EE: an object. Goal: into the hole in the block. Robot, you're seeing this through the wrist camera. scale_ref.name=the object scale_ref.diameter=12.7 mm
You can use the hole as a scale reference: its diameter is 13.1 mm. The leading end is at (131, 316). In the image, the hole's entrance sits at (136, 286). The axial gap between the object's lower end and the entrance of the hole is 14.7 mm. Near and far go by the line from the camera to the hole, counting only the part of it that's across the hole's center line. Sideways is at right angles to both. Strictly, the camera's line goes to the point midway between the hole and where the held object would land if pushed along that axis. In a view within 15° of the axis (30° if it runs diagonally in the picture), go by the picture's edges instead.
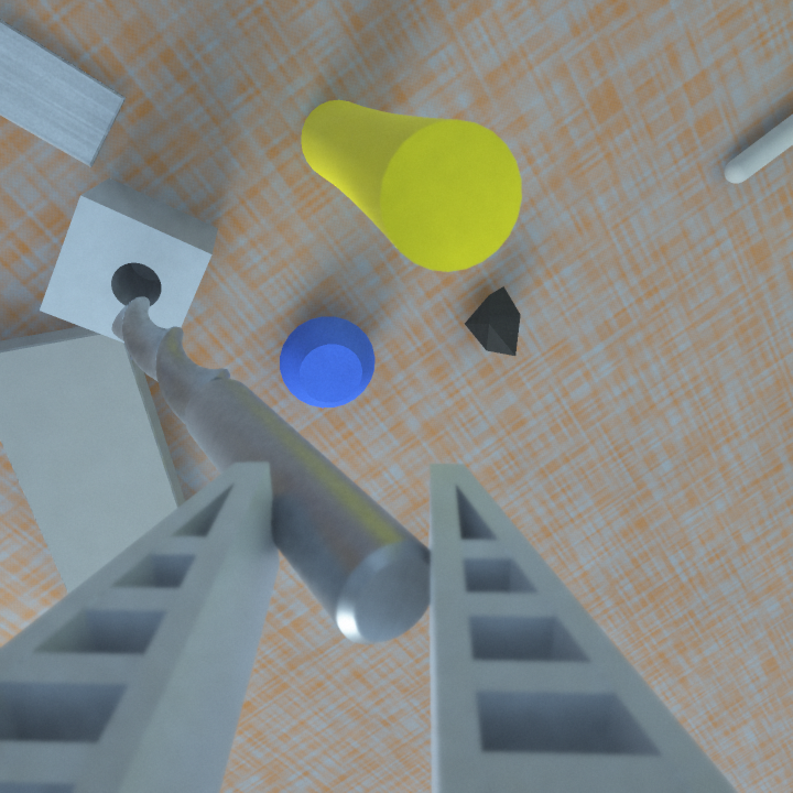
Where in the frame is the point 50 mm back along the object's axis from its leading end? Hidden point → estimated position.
(184, 373)

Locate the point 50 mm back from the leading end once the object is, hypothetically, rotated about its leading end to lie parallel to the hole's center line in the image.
(90, 392)

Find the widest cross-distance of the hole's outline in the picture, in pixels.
51 px

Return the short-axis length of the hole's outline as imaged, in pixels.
45 px

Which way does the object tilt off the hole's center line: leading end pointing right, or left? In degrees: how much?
left, 16°

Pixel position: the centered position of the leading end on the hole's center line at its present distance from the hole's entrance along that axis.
(128, 300)

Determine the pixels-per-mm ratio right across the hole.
3.9

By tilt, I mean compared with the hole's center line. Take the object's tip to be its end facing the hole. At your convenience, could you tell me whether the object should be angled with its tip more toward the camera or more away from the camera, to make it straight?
Toward

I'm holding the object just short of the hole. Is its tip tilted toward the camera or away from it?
Away from the camera.

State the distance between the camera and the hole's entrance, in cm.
20.2 cm

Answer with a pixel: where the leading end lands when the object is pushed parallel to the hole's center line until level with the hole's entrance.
(139, 300)

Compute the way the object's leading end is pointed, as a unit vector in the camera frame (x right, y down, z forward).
[-0.53, -0.33, 0.79]

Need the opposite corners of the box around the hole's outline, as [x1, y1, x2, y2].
[111, 262, 161, 309]

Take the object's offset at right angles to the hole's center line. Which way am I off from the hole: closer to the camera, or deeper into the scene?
Deeper into the scene.

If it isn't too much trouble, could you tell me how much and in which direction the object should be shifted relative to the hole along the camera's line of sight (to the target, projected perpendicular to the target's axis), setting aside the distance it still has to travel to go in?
3.3 mm toward the camera

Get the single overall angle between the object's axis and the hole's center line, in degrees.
20°
